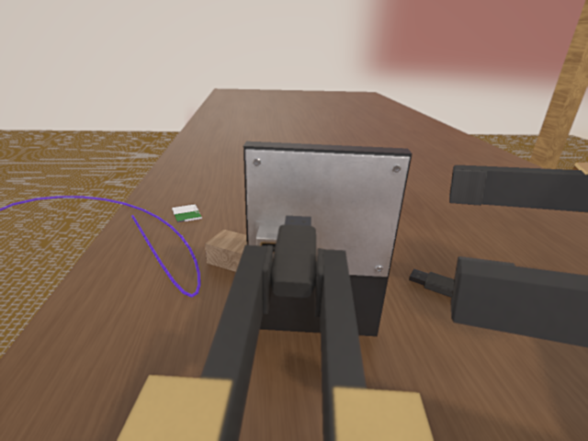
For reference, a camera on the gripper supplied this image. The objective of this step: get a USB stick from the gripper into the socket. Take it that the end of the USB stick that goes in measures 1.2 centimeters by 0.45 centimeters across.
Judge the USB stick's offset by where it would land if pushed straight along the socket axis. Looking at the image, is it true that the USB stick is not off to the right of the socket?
No
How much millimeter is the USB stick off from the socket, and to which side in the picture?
9.8 mm to the right
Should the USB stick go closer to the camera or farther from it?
Farther
